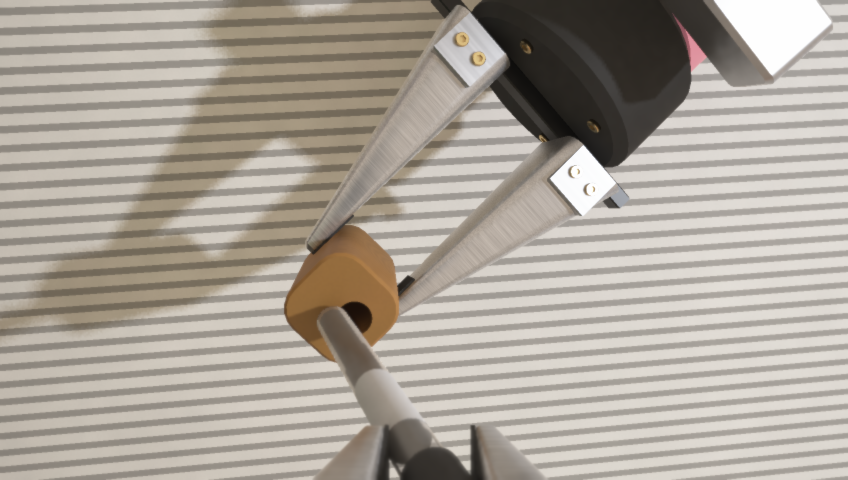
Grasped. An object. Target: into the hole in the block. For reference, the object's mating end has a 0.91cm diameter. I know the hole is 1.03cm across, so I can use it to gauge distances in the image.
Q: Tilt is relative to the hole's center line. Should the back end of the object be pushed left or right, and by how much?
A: Left, 15°

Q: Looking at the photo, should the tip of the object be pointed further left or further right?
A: It should be pointed further right.

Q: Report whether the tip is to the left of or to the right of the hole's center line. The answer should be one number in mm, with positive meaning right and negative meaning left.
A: -6.2
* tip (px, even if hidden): [332, 320]
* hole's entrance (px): [354, 318]
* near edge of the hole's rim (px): [357, 301]
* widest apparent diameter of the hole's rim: 36 px
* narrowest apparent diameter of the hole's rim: 34 px
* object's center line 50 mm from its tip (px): [376, 390]
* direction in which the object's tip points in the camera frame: [-0.32, -0.19, 0.93]
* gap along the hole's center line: 2.1 mm
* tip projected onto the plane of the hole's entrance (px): [332, 318]
